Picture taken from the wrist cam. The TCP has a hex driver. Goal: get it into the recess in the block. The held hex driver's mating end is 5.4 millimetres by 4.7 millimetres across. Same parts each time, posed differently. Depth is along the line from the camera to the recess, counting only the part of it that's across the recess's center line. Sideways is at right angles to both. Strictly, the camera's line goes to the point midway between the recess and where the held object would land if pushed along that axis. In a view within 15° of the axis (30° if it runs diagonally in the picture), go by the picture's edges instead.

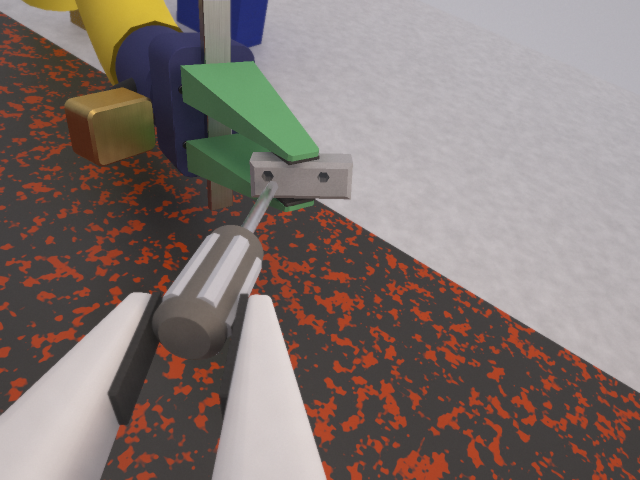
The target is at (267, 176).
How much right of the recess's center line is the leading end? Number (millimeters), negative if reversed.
3.4
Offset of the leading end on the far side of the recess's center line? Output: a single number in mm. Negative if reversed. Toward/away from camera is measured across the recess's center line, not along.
1.8
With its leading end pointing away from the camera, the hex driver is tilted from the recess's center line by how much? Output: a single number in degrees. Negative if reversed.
-2.4
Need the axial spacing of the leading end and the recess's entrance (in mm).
4.9 mm

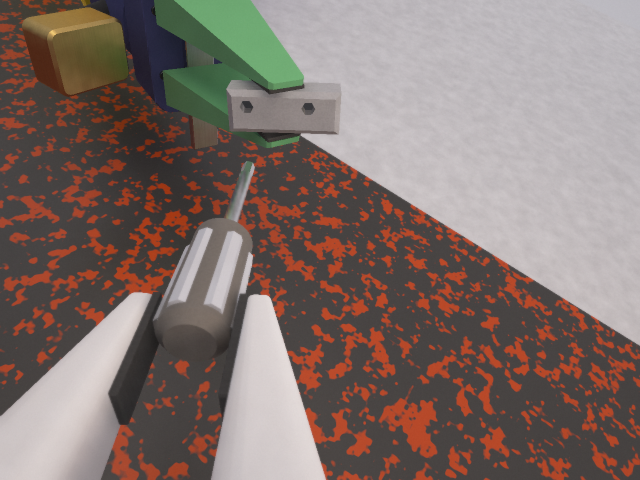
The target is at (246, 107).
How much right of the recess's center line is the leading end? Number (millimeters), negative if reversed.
9.3
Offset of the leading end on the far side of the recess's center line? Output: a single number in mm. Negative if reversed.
24.7
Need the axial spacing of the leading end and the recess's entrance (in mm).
1.5 mm

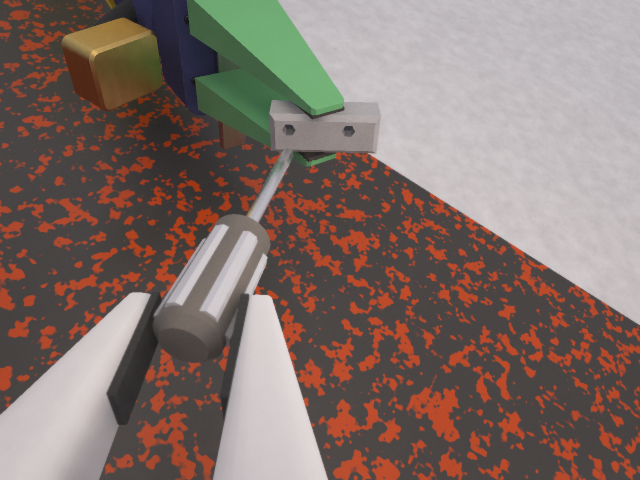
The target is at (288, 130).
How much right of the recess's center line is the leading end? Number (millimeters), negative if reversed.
0.8
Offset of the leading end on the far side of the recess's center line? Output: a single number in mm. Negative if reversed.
8.2
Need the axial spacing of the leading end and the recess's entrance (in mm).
5.9 mm

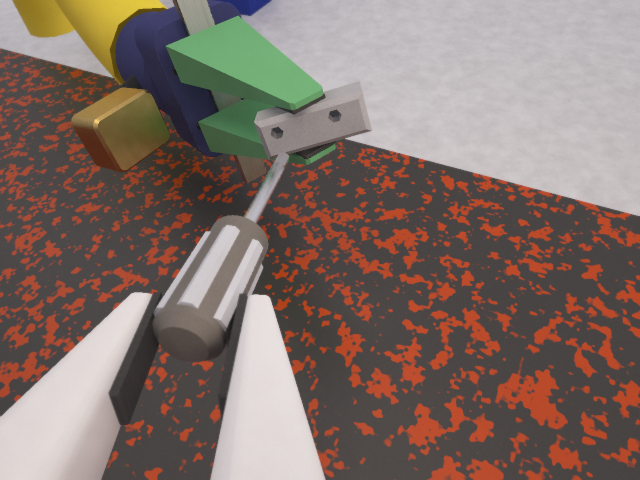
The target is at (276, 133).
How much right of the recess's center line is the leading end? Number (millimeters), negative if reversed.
4.8
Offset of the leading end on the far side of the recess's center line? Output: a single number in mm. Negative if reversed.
9.3
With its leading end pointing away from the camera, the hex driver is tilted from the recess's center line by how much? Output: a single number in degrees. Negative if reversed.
-5.4
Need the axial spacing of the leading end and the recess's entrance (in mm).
2.7 mm

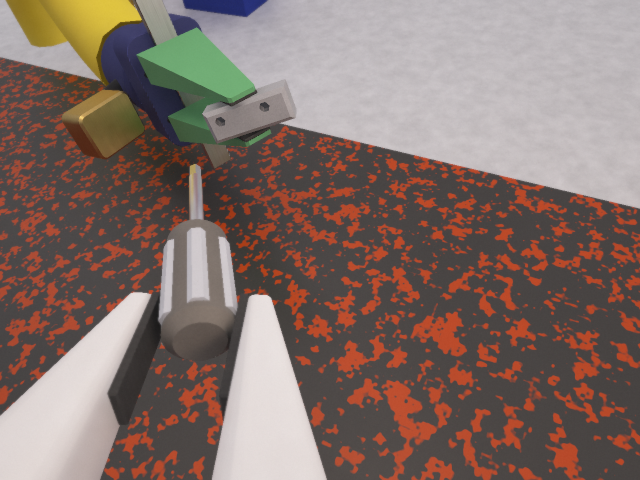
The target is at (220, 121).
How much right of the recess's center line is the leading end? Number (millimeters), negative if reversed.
-1.0
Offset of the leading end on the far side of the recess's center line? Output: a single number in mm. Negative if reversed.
1.1
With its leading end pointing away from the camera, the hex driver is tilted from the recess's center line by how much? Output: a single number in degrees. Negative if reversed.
7.3
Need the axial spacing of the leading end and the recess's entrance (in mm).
57.5 mm

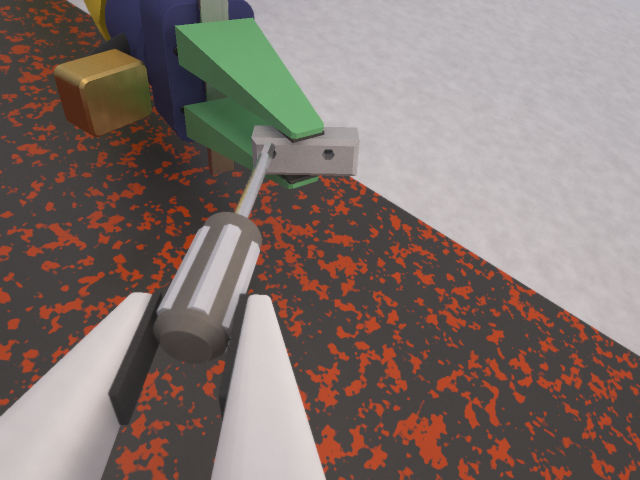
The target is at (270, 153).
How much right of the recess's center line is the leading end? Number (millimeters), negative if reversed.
-0.9
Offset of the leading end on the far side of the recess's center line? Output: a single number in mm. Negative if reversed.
-4.9
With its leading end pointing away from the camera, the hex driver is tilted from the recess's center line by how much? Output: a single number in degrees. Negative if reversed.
-6.1
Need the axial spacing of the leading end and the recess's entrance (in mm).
3.6 mm

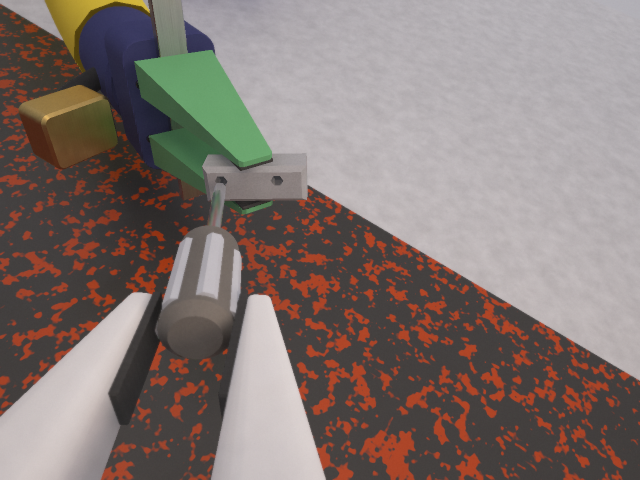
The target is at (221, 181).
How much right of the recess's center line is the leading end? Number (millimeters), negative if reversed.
0.6
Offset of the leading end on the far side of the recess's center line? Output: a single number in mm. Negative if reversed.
1.1
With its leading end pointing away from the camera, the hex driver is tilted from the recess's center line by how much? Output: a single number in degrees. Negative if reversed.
9.0
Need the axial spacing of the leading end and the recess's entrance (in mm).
3.6 mm

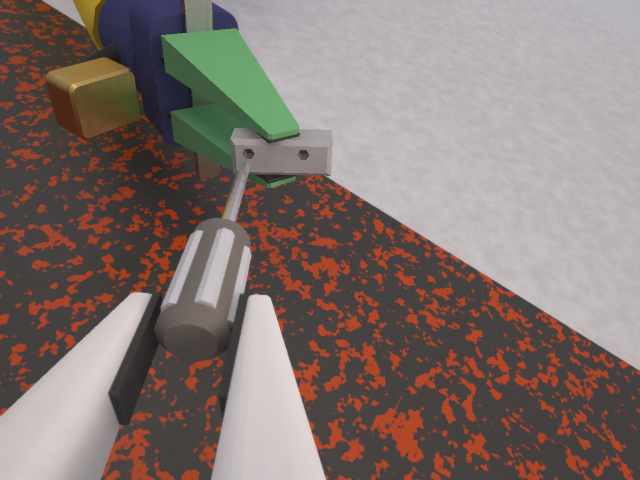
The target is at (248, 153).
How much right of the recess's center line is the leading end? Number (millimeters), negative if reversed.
0.0
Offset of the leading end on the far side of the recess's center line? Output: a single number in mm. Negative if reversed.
0.0
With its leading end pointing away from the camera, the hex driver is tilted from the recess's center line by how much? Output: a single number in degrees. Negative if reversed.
0.0
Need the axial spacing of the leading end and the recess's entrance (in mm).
13.1 mm
